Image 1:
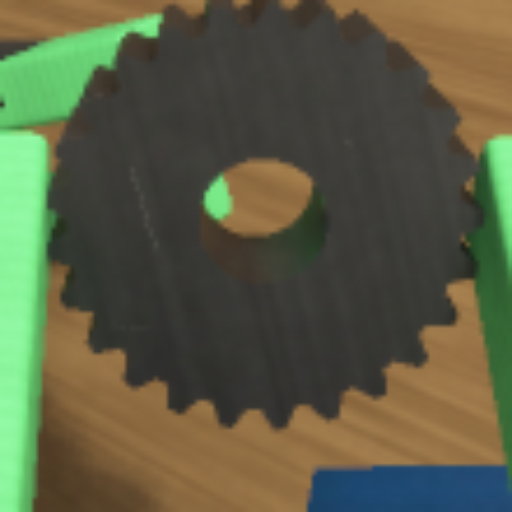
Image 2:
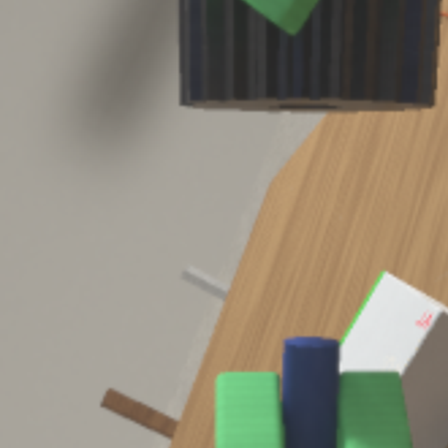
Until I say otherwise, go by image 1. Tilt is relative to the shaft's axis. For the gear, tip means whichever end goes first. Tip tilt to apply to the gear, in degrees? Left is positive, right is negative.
+2°
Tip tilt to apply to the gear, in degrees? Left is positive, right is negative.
+2°
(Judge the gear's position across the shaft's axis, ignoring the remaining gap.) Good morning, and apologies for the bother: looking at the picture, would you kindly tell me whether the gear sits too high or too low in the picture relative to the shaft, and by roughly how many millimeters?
Too high, by 4 mm
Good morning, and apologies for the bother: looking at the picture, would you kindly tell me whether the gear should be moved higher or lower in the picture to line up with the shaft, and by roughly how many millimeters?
Lower, by 4 mm
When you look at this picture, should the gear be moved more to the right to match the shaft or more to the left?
left
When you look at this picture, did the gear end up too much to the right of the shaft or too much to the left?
right
